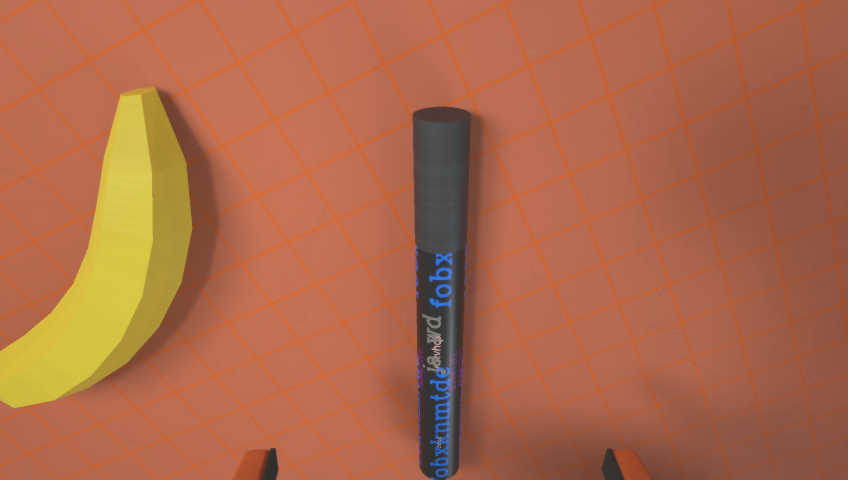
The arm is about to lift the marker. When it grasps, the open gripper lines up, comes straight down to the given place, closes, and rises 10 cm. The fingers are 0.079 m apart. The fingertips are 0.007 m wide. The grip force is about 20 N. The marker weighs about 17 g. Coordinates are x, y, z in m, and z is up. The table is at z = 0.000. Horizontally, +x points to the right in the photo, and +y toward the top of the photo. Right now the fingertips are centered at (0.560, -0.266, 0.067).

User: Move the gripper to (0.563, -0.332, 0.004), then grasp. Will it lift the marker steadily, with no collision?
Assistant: Yes

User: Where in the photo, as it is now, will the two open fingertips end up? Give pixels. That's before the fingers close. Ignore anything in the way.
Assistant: (337, 443) and (536, 443)

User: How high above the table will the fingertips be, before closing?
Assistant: 0.004 m
